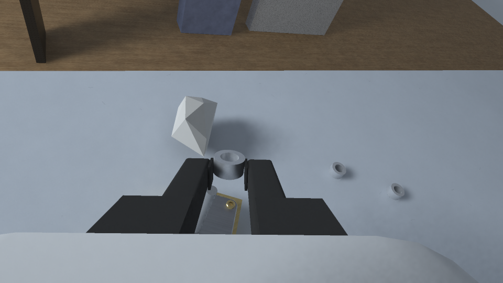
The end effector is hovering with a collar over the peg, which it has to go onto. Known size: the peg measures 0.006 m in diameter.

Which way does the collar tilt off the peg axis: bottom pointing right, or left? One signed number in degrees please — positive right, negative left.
16
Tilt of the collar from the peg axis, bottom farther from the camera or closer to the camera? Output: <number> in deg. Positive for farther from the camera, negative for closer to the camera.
-23
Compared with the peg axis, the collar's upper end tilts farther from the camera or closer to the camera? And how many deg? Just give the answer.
23° farther
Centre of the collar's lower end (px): (228, 171)
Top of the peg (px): (211, 190)
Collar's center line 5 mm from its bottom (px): (229, 163)
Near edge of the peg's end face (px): (210, 194)
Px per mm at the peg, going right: 1.8
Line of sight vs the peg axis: 31°
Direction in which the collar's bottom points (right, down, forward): [-0.12, 0.90, 0.42]
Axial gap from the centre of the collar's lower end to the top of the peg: 21.9 mm
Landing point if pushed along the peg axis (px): (218, 193)
